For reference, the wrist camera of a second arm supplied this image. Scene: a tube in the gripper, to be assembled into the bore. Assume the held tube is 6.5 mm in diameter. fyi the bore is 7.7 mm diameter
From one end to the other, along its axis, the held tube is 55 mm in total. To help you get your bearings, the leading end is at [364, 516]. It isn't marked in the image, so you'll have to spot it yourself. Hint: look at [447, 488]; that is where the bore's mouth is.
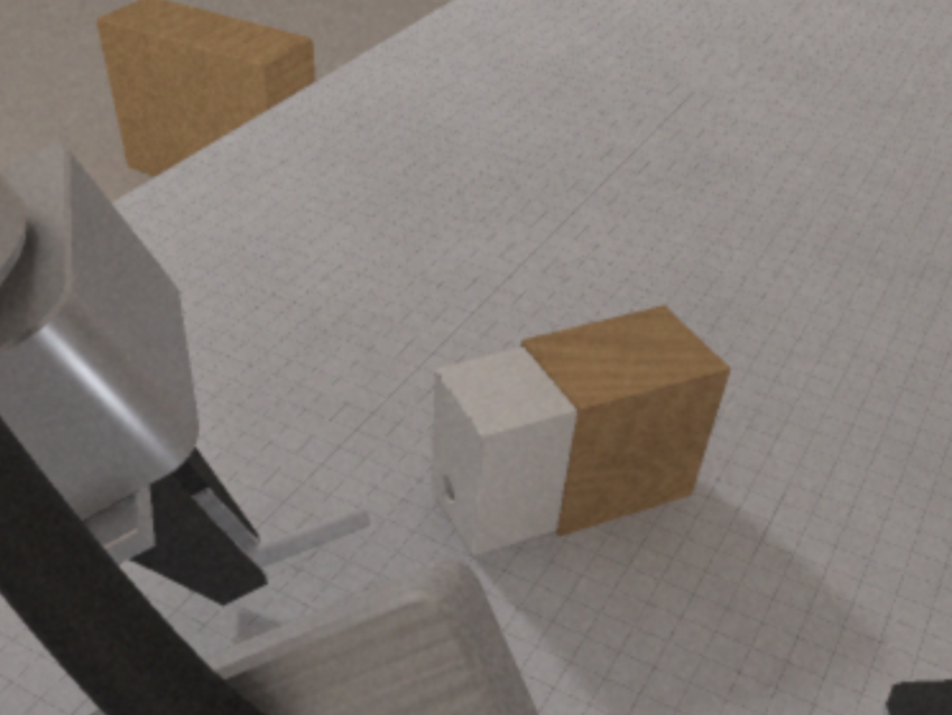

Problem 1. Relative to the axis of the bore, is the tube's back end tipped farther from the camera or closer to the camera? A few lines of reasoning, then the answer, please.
If it were straight, the tube would be seen about 76° from end-on
It's seen about 70° from end-on
Its back end leans 76 - 70 = 6° closer to the camera, so its leading end points farther from the camera
Final answer: closer
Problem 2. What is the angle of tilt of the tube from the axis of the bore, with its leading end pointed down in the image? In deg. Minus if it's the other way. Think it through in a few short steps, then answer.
Leading end at [364, 516]
30 mm back along its center line: [271, 552]
If it were straight, that would be at [265, 544]
The difference has a component of 8.5 px down in the image
At about 3.57 px/mm, that's 8.5 / 3.57 = 2.4 mm
Its back end leans asin(2.4 / 30) = 5° that way, so its leading end points up in the image
Final answer: -5
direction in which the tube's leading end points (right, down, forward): [0.85, -0.37, 0.39]
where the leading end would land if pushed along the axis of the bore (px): [451, 491]
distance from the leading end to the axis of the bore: 2.5 mm
